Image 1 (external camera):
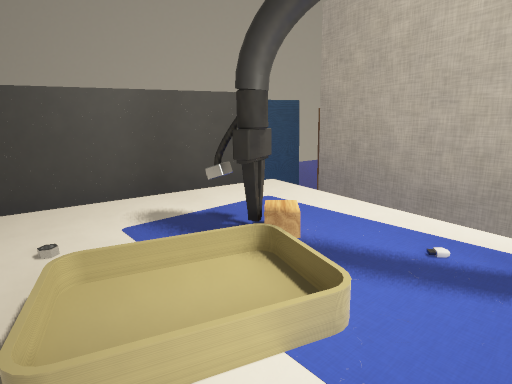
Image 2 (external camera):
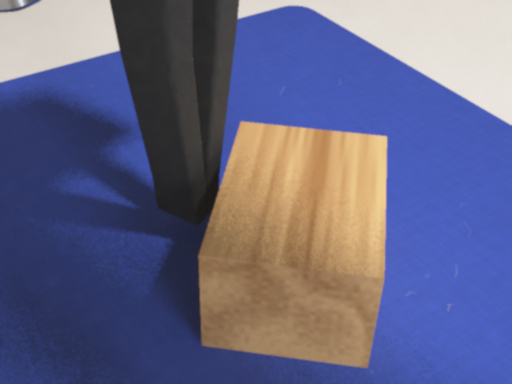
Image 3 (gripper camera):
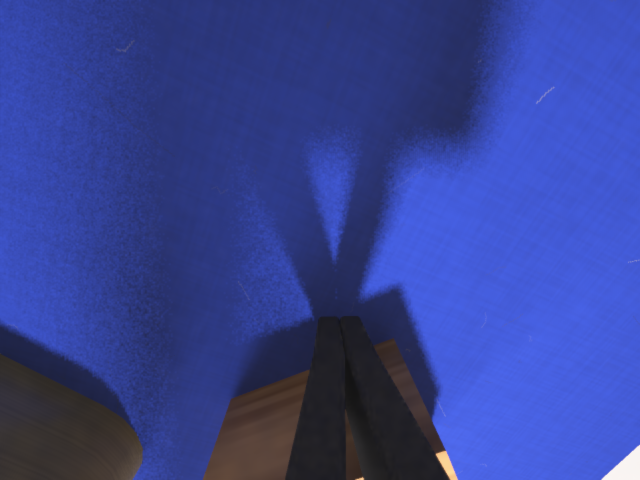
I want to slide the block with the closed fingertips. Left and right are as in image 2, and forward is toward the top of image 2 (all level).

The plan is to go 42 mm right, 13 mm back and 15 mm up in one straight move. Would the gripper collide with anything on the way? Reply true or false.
true
